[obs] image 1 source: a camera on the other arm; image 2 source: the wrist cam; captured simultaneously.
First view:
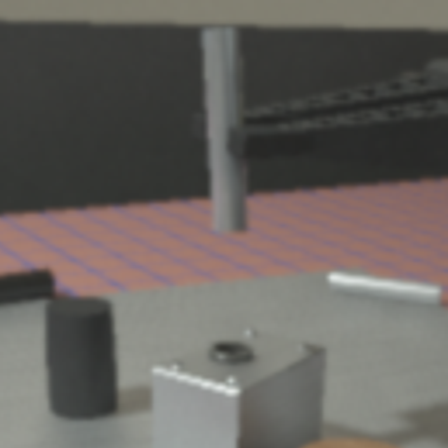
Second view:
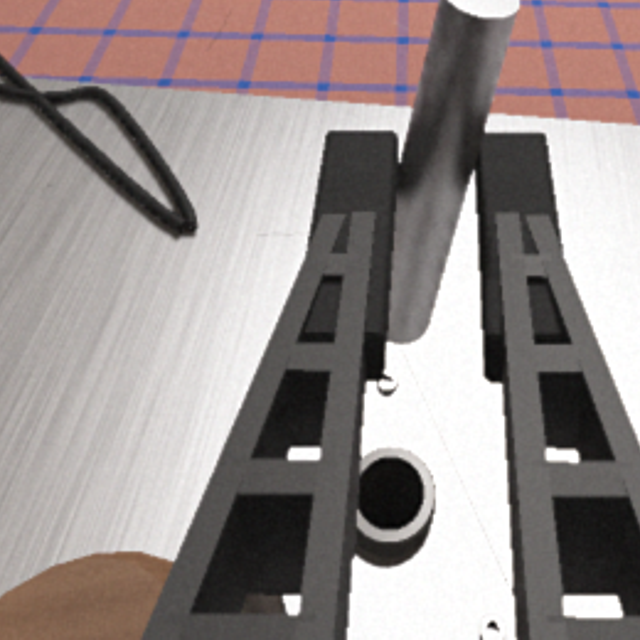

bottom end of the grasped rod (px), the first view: (231,231)
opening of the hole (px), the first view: (230,348)
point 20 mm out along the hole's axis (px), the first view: (232,288)
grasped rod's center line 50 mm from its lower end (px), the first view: (222,58)
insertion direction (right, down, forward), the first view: [-0.05, 0.90, 0.44]
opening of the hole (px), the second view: (390,492)
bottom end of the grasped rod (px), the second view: (397,312)
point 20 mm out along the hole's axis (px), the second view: (394,404)
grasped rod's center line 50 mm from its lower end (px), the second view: (468,41)
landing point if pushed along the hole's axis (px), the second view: (389,486)
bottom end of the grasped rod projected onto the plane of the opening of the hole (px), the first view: (228,348)
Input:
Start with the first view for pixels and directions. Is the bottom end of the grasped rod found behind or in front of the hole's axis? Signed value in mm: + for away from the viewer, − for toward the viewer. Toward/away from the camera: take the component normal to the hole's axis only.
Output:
-0.6
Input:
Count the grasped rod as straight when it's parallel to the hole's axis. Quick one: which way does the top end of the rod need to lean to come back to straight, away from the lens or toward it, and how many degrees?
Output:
Toward the lens, 8°
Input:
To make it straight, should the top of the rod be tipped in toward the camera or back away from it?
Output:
It should be tipped 8 degrees in toward the camera.
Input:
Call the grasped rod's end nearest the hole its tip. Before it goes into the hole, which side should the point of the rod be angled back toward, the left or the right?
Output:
It should be angled back toward the left.
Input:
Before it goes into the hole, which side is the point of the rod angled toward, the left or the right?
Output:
It's angled toward the right.
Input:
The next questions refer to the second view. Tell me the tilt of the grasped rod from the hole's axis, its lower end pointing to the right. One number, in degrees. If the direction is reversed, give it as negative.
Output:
-9
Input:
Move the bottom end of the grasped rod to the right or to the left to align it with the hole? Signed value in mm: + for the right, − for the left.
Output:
0.2
